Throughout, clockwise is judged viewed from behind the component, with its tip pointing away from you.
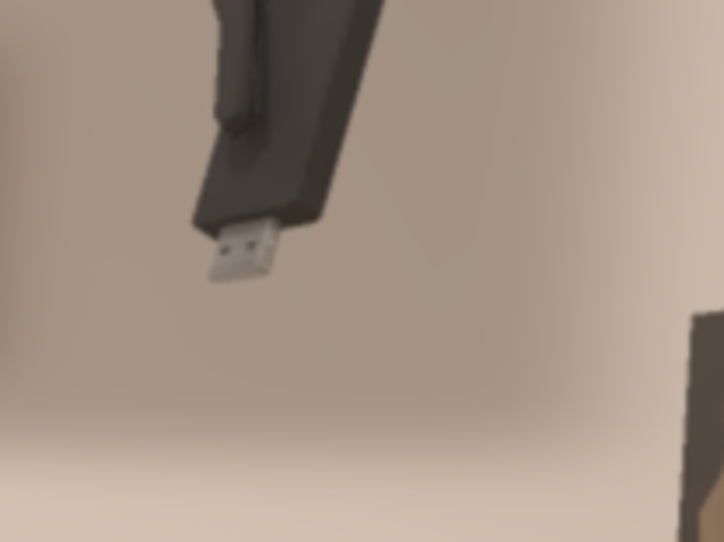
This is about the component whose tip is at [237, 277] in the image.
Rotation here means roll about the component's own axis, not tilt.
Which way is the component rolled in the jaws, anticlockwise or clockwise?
anticlockwise
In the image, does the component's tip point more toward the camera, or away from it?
toward
